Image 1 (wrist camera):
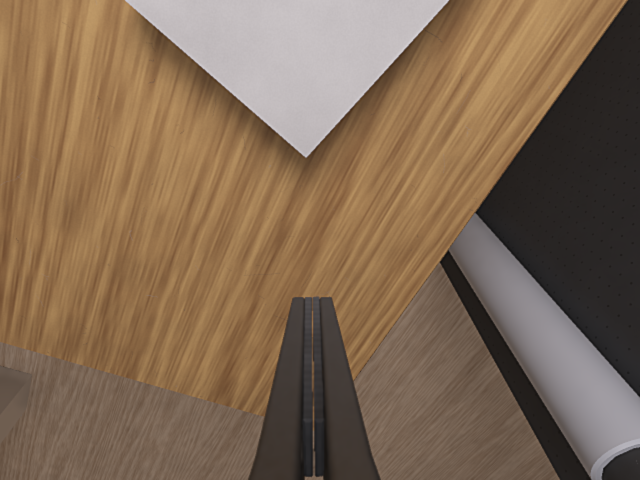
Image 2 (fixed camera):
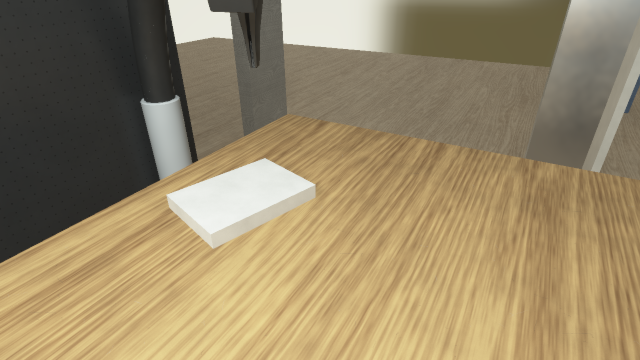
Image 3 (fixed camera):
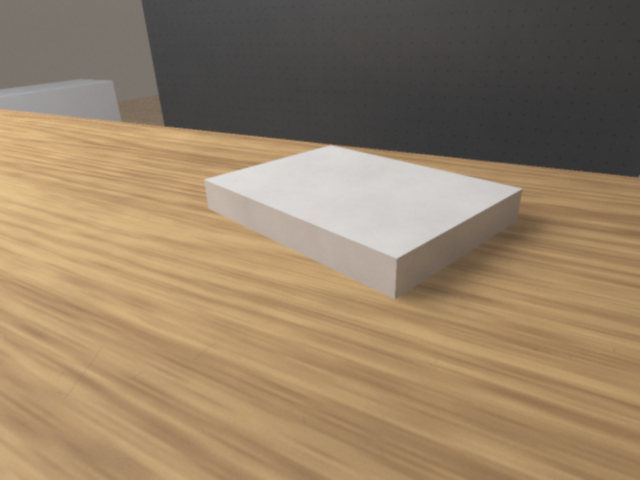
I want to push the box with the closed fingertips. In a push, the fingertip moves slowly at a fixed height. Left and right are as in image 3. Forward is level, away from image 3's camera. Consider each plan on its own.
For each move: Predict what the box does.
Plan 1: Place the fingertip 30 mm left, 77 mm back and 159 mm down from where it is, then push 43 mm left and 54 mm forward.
It slides along with almost no turn.
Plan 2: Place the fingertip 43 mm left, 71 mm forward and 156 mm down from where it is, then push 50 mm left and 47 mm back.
It slides along with almost no turn.
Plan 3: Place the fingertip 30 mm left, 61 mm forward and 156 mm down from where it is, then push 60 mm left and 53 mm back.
It slides, and turns clockwise by about 15° (seen from above).
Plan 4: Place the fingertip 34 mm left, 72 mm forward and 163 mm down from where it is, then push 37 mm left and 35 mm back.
It slides along with almost no turn.
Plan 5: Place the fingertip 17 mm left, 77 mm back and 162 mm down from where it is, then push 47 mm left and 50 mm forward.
It slides along with almost no turn.
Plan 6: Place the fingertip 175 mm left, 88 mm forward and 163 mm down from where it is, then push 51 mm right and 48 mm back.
It slides along with almost no turn.
